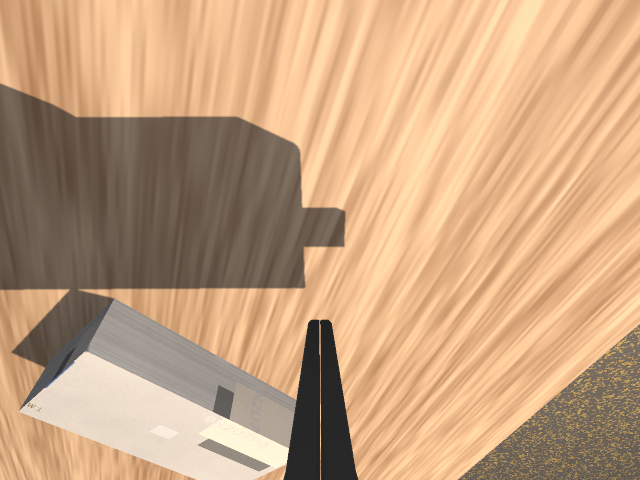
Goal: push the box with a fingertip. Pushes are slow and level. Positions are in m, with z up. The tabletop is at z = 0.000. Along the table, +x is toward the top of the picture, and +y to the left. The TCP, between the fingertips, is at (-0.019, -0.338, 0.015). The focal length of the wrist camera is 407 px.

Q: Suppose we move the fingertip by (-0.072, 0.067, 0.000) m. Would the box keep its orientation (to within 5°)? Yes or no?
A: No

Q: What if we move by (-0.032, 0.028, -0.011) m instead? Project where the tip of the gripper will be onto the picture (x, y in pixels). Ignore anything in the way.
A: (244, 357)

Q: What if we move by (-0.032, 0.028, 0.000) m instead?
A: (242, 385)
